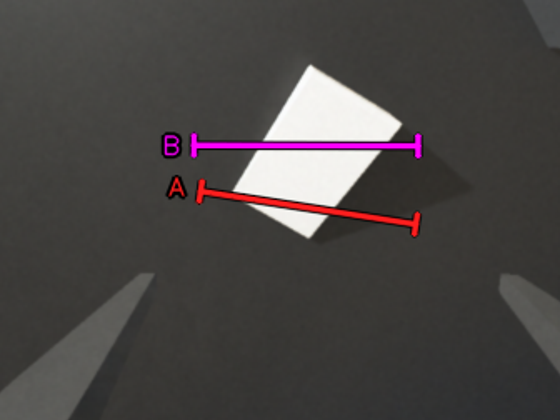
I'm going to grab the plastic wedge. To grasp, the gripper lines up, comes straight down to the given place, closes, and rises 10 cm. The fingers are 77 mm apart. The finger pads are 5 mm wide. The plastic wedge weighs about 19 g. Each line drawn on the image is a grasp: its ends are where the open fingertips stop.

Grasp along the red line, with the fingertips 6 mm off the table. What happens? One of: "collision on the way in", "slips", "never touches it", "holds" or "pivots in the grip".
slips
